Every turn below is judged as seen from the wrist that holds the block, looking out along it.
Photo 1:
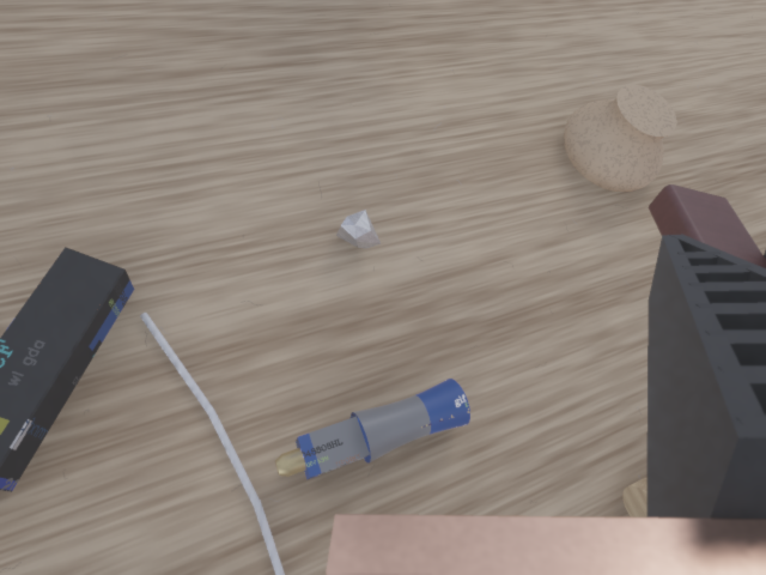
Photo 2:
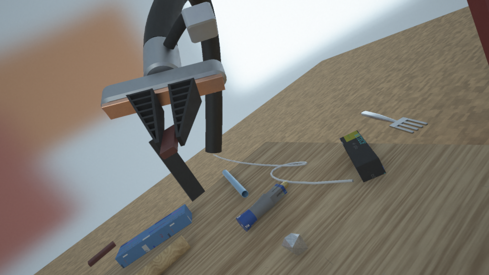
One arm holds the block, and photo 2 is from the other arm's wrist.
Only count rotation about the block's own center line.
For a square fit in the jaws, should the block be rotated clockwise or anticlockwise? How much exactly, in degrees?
Anticlockwise, 18°
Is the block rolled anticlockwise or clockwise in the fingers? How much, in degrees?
Clockwise, 18°
